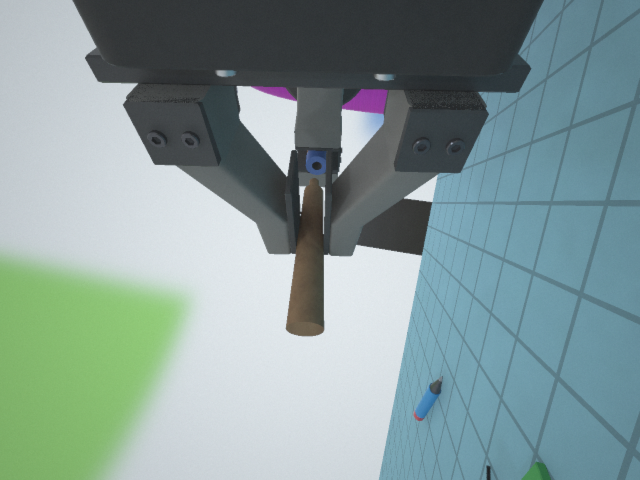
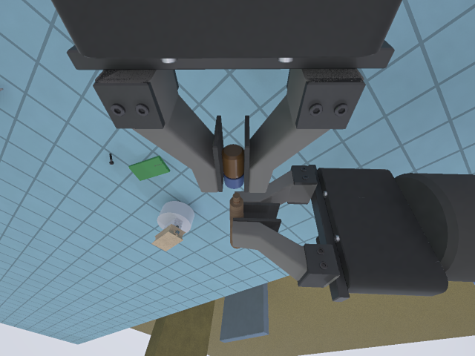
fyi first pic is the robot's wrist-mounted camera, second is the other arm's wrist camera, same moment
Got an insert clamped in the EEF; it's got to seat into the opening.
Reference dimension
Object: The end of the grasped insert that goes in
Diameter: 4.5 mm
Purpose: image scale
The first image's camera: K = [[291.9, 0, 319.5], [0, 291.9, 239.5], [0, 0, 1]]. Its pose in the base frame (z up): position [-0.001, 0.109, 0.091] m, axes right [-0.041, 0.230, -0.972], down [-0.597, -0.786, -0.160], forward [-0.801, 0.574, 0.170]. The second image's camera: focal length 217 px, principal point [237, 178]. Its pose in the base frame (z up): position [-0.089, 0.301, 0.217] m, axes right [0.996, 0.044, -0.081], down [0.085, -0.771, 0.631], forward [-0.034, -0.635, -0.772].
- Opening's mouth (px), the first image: [316, 165]
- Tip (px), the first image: [314, 181]
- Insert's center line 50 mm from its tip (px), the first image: [308, 272]
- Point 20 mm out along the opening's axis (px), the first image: [315, 193]
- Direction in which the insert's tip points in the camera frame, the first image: [0.03, -0.78, 0.62]
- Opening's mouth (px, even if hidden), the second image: [234, 181]
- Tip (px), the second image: [236, 195]
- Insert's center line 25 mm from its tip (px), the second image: [236, 215]
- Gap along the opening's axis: 13.2 mm
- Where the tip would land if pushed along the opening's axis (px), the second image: [236, 182]
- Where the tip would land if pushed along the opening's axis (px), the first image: [315, 164]
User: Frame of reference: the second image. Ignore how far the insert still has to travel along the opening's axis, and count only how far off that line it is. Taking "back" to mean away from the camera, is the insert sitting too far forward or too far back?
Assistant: too far forward
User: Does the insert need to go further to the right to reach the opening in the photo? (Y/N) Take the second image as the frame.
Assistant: N
